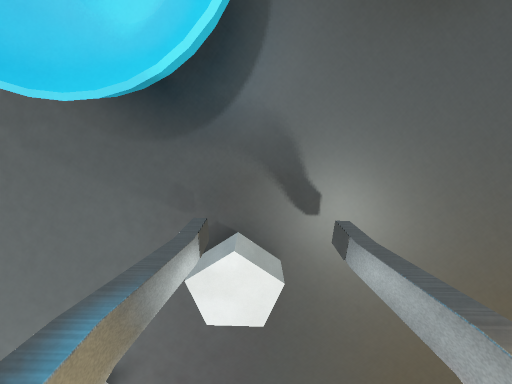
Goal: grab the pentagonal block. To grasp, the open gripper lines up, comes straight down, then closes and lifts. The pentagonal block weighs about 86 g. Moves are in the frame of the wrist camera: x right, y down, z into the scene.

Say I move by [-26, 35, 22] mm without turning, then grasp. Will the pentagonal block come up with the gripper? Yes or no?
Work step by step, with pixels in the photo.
Open fingertips: [182, 267] and [288, 270]
Their height above the table: 15 mm
Way in: clear.
The fingers overlap it by 12 mm from their tips.
Width at the pads: 73 mm
Once gripped, the pads press on it head-on.
Weight: about 86 g
Center of mass: [236, 282], 14 mm horizontally from the middle of where it's gripped
The pads can hold that.
Answer: Yes

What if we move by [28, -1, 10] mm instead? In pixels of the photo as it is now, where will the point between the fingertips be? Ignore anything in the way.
[307, 226]

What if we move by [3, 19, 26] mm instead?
[272, 247]
